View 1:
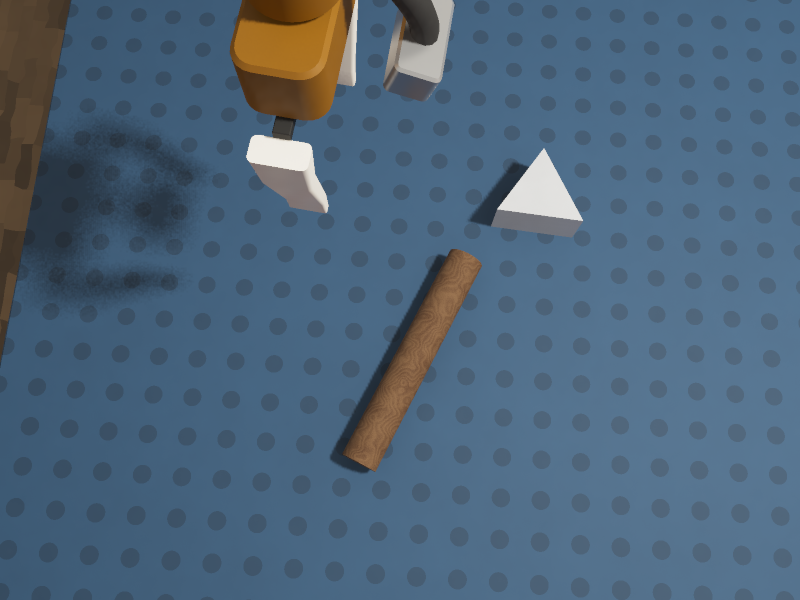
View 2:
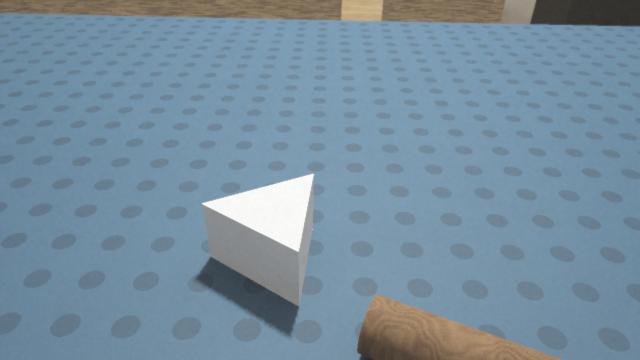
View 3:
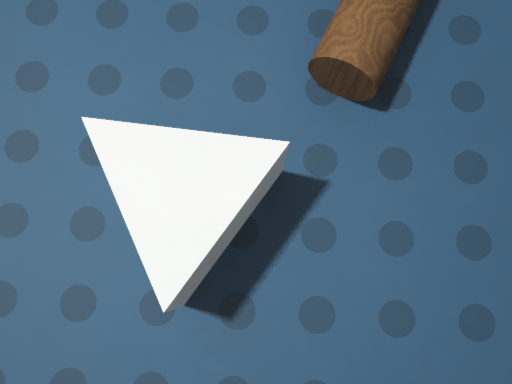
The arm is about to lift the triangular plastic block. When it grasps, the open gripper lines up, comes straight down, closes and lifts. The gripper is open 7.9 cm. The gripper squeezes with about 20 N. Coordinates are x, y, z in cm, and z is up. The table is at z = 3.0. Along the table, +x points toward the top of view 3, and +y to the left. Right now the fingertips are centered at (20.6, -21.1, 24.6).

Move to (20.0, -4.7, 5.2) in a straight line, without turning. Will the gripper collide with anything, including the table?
Yes.
